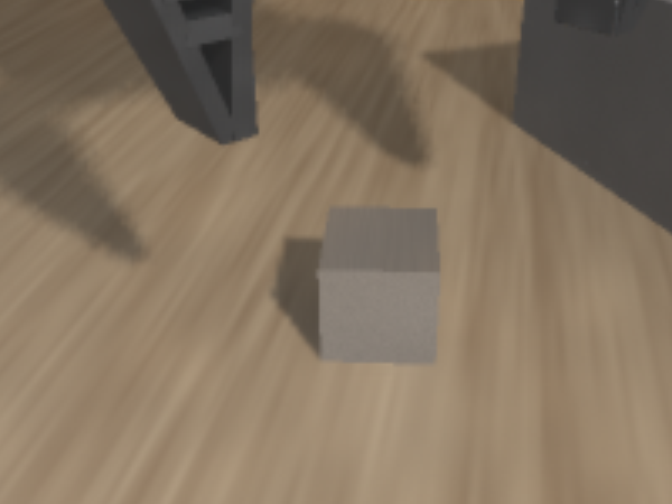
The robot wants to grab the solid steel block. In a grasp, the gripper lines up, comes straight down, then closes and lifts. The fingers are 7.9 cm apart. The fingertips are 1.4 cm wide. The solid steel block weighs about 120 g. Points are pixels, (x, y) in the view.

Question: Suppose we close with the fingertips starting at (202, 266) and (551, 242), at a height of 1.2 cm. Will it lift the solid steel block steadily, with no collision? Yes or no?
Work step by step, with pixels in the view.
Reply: Way in: clear.
The fingers overlap it by 1.0 cm from their tips.
Width at the pads: 2.5 cm
Once gripped, the pads press on it about 5° from head-on.
Weight: about 120 g
Center of mass: (380, 282), 1.0 cm horizontally from the middle of where it's gripped
The pads can hold that.
Answer: Yes
